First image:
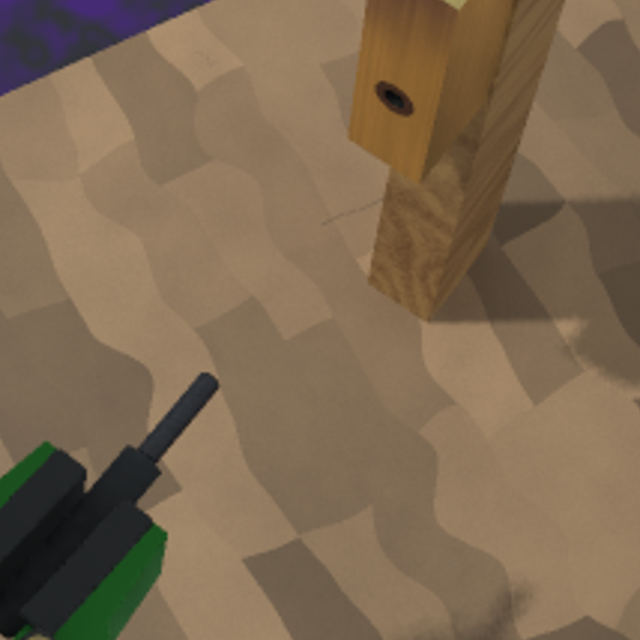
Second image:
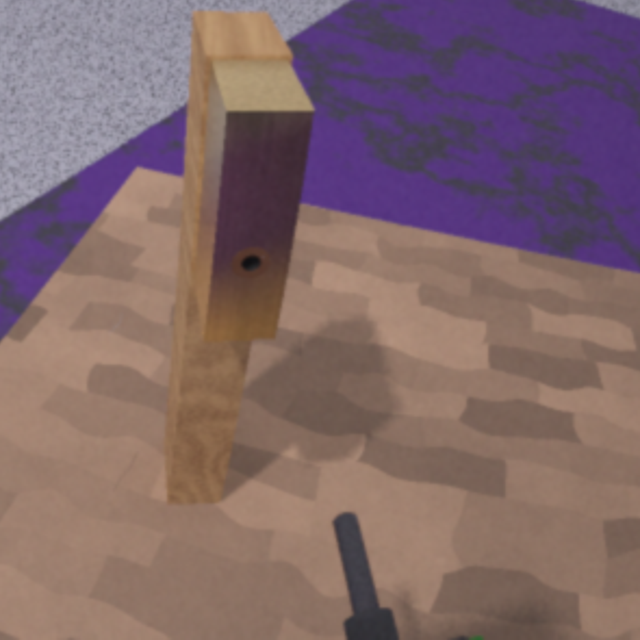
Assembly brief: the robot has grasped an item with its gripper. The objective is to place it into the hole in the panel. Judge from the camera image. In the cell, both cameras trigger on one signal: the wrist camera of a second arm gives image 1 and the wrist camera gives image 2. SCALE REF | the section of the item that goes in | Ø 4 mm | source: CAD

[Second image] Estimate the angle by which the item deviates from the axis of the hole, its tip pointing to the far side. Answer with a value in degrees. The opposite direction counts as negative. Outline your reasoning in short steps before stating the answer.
If it were straight, the item would be seen about 62° from end-on
It's seen about 62° from end-on
Its rear end leans 62 - 62 = 0°
=> 0
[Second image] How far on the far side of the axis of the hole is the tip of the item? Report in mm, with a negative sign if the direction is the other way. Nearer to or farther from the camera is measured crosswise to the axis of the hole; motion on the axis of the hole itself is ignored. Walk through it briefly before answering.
The second image: tip at x=344, y=516, hole at x=251, y=263
The first image: tip at x=212, y=377, hole at x=394, y=99
Let g be the gap along the axis, d the offset away from the second image's camera, and s the offset to the right in the second image
s ≈ 5.2 mm
In the second image it looks 42.7 mm out along the axis: 0.65 g + 0.76 d - 0.02 s = 42.7
In the first image it looks 54.1 mm out along the axis: 0.88 g + 0.39 d - 0.26 s = 54.1
Solving: g = 61.3 mm, d = 3.9 mm
=> 3.9
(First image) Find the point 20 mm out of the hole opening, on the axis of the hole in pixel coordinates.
x=329, y=177
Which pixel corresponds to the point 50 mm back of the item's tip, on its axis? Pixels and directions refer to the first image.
x=15, y=610
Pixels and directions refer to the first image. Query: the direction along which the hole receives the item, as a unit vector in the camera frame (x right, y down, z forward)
[0.60, -0.65, 0.46]
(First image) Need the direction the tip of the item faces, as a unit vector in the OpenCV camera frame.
[0.60, -0.65, 0.46]
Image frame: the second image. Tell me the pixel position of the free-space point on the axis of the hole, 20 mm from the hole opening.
x=267, y=329
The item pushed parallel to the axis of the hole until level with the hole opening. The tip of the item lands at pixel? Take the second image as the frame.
x=278, y=269
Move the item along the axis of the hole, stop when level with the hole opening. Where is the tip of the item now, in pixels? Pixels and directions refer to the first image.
x=421, y=122
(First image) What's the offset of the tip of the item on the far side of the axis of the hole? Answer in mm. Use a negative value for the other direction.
0.4
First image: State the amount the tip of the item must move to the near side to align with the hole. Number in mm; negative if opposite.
0.4
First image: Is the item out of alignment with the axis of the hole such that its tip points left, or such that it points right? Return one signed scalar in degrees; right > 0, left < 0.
0
